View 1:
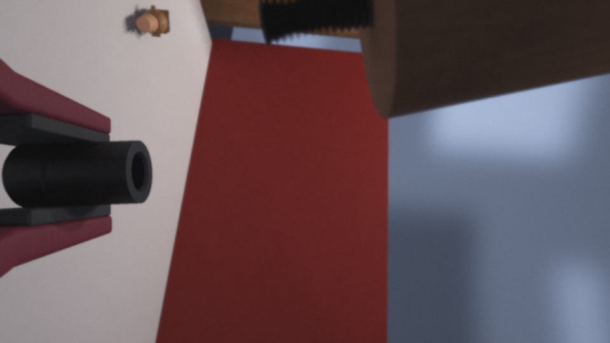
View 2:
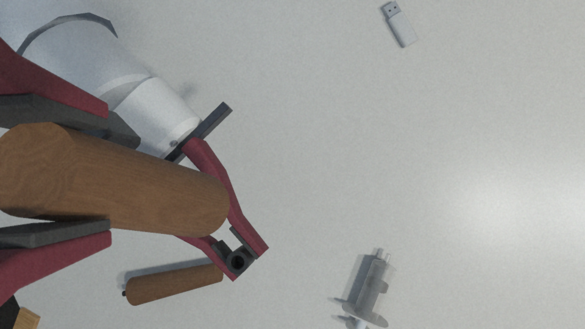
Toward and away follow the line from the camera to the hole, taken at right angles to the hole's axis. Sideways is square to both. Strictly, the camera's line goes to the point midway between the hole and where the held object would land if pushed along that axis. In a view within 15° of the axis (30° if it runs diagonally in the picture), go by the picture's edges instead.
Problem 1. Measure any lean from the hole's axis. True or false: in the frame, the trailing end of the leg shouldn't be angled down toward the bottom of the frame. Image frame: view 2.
False
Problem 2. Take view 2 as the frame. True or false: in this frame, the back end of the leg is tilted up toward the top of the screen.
True
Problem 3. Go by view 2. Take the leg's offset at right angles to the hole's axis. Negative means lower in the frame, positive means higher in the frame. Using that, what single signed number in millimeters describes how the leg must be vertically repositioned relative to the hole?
-33 mm
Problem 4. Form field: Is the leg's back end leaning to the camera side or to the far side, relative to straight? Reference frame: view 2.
The back end leans 4° to the camera side.
